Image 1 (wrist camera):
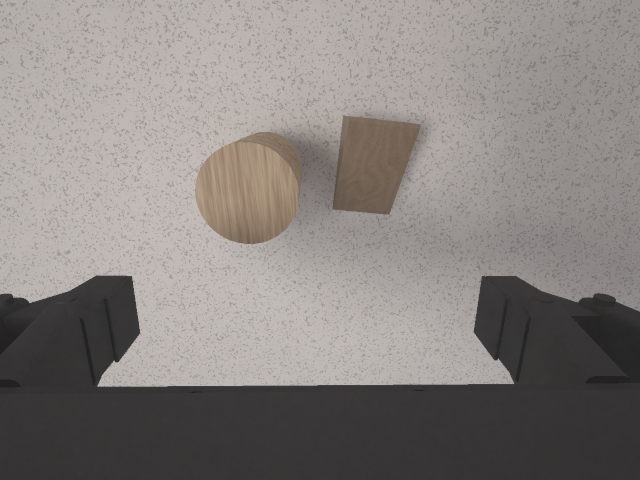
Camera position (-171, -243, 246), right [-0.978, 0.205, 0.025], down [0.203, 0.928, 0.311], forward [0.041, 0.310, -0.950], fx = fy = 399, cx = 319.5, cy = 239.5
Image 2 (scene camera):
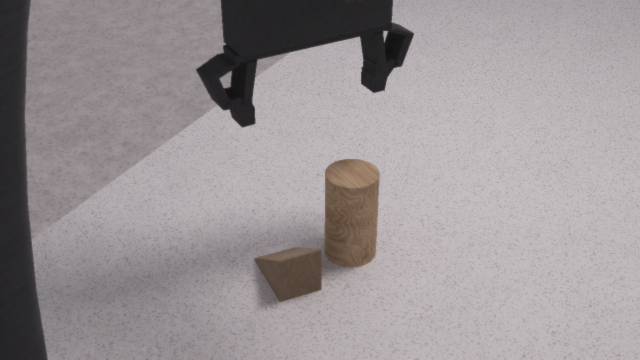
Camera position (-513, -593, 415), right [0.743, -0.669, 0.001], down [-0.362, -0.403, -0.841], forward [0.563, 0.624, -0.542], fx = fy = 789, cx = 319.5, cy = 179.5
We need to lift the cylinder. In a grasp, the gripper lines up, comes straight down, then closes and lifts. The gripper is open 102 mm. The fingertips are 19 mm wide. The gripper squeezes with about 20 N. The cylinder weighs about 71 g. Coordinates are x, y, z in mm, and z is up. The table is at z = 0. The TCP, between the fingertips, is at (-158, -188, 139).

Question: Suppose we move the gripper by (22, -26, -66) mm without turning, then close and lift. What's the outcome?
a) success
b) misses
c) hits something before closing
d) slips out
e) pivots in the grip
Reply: a

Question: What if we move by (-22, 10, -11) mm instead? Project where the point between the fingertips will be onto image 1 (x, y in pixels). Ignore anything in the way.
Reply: (381, 302)

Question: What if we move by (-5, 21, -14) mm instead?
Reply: (337, 335)

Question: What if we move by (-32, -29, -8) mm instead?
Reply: (395, 183)

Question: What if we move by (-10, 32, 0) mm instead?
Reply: (359, 386)
